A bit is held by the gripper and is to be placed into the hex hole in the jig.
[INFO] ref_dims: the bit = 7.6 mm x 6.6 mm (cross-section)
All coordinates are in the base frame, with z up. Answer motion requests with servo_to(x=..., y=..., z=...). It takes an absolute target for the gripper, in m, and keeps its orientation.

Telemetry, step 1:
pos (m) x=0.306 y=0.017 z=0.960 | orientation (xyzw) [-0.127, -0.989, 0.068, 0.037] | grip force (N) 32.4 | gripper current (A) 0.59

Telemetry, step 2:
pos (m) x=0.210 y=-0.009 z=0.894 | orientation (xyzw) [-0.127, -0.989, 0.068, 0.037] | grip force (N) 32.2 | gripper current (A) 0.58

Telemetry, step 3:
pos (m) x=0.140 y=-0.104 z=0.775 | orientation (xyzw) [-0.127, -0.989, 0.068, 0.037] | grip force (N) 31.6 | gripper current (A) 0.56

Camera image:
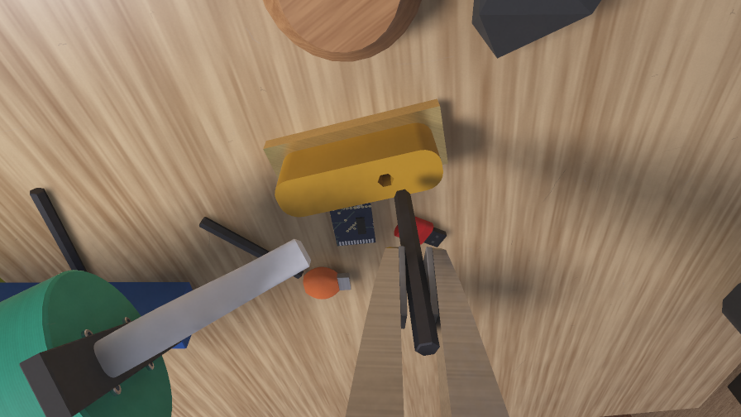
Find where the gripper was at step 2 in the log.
x=0.210 y=-0.009 z=0.894

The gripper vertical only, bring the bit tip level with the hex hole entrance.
servo_to(x=0.140, y=-0.104, z=0.762)
